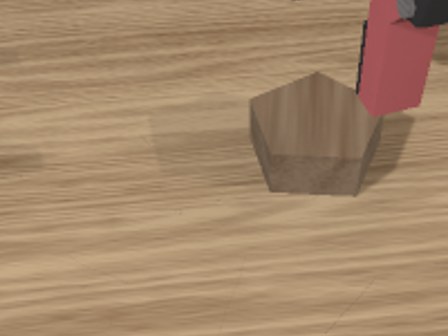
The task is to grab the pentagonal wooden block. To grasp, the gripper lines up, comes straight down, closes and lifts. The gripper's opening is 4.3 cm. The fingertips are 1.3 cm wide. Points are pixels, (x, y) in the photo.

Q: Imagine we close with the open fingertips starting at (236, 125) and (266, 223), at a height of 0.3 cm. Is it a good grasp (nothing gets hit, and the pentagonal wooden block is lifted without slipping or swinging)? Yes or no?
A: No
